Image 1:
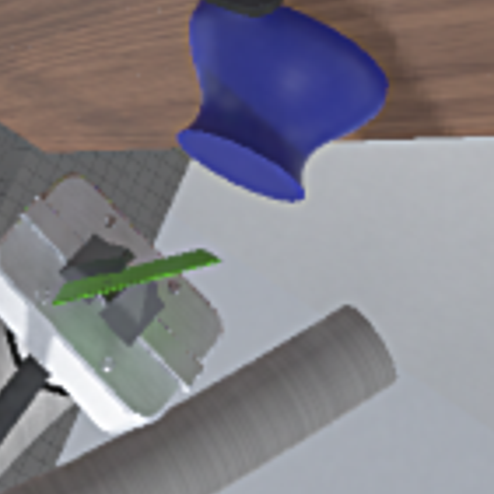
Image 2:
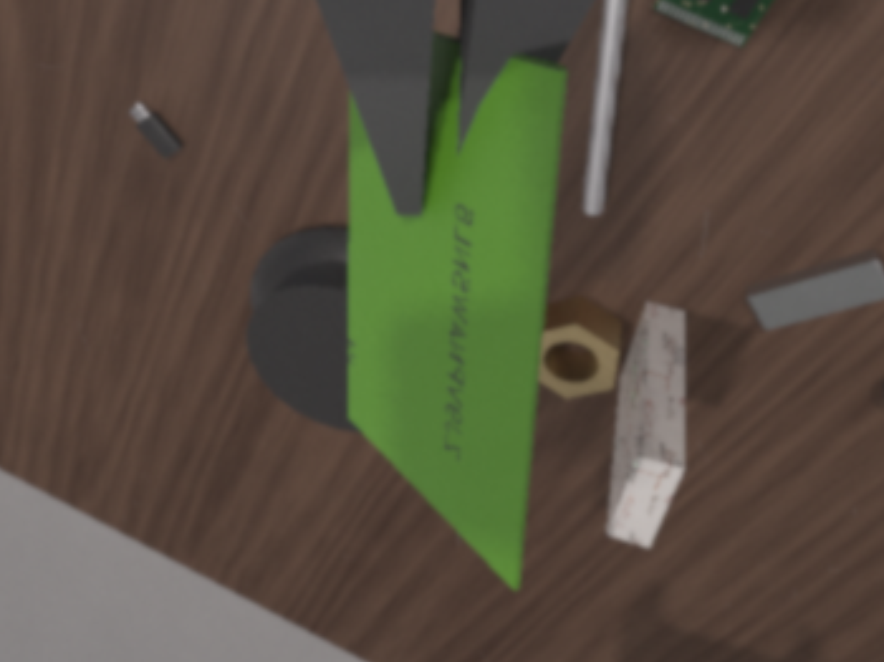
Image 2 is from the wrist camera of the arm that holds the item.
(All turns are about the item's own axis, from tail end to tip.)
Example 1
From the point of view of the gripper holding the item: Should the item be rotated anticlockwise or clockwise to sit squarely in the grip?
clockwise
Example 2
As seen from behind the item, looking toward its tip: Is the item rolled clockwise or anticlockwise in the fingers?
anticlockwise
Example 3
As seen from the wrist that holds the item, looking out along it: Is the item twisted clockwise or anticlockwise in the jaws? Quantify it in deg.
31.3° anticlockwise
